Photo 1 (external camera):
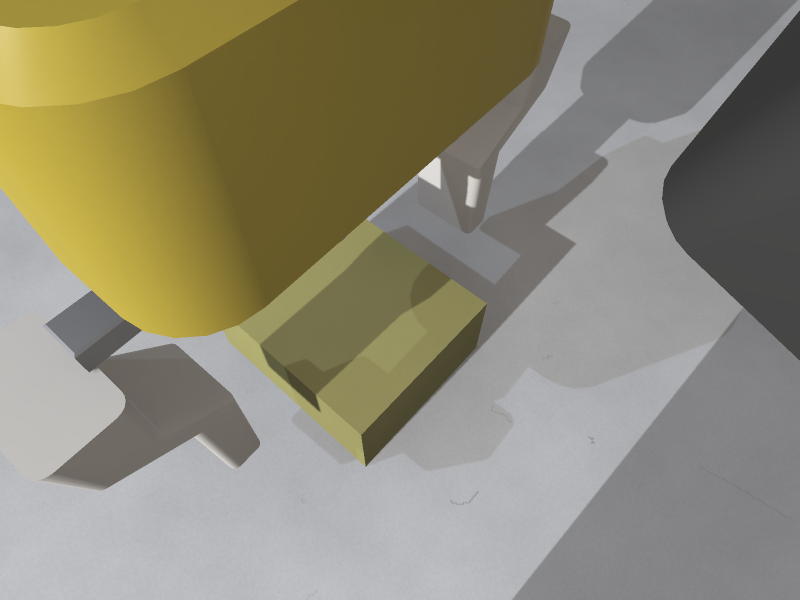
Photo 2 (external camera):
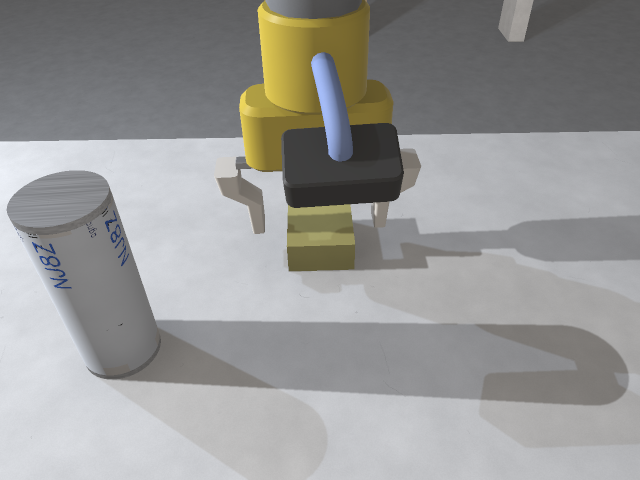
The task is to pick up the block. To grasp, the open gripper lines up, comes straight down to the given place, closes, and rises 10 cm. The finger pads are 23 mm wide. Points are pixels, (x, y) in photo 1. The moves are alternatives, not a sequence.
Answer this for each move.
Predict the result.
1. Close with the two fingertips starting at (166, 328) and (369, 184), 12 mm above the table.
It slips out as the fingers close.
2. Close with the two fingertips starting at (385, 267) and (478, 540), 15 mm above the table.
A finger hits the block on the way in.
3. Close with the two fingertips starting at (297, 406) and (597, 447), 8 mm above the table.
A finger hits the block on the way in.
